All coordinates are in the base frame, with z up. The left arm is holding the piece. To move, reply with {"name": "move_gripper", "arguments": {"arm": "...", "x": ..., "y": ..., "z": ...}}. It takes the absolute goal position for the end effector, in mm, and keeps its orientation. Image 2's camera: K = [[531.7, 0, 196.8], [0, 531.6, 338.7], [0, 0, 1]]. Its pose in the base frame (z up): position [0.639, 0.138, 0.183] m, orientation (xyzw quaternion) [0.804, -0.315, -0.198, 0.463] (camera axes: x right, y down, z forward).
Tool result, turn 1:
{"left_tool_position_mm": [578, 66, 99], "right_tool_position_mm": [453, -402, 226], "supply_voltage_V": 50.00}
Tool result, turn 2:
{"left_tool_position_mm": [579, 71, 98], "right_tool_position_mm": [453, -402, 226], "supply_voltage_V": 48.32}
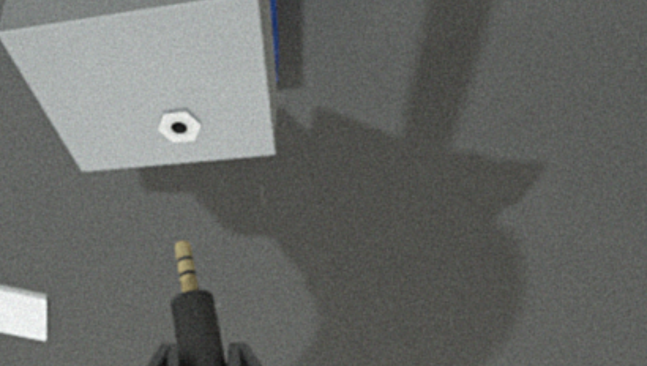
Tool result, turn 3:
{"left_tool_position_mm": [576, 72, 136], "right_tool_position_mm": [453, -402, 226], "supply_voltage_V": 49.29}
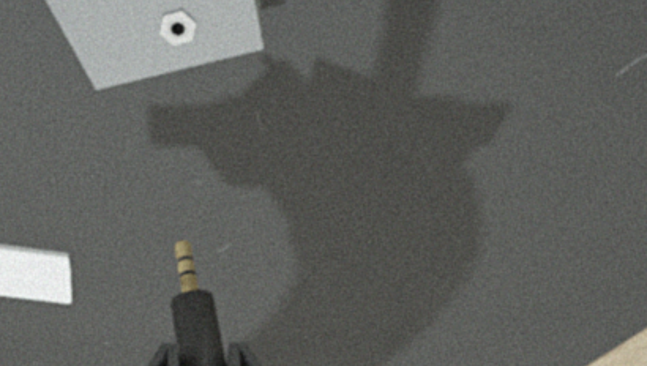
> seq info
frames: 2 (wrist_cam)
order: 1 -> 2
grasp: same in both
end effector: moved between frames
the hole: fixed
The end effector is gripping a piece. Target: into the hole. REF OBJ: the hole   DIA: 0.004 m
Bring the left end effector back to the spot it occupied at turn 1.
{"name": "move_gripper", "arguments": {"arm": "left", "x": 578, "y": 66, "z": 99}}
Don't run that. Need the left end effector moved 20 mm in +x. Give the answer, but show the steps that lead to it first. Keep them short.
Now at [576, 72, 136]
Move by [20, 0, 0]
x: 576 + 20 = 596
y: 72 + 0 = 72
z: 136 + 0 = 136
Answer: {"name": "move_gripper", "arguments": {"arm": "left", "x": 596, "y": 72, "z": 136}}
